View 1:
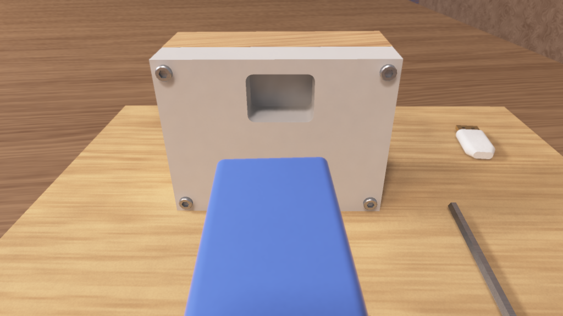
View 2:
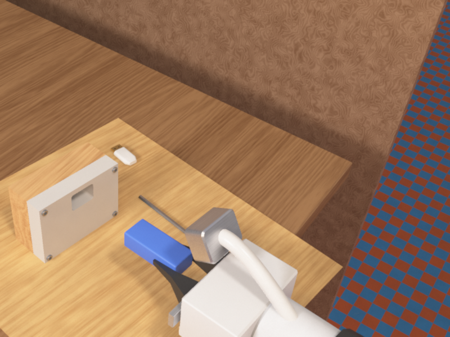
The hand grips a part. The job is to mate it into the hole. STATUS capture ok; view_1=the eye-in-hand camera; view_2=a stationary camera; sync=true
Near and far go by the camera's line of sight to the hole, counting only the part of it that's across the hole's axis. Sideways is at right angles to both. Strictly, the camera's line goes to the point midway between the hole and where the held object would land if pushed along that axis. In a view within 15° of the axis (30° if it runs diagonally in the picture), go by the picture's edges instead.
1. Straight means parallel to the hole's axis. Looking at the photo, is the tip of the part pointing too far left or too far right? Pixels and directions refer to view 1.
It's pointing too far left.
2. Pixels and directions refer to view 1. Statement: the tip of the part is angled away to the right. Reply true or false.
false
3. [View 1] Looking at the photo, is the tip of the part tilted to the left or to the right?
To the left.
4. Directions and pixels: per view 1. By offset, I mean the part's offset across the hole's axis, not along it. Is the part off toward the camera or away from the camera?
toward the camera
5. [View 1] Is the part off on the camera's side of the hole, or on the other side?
the camera's side
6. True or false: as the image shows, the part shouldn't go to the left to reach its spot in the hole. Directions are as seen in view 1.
True
